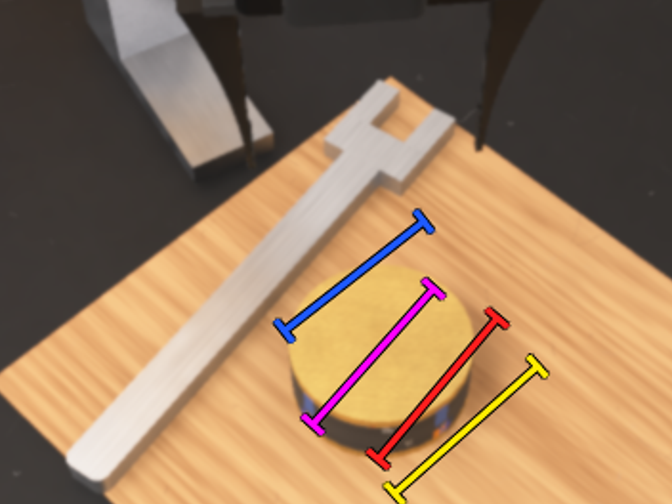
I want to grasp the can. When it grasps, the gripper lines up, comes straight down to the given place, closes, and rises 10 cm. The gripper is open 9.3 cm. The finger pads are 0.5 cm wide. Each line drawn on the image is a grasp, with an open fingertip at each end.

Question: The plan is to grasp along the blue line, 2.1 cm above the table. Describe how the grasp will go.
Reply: A finger catches its edge, and pushes it aside.
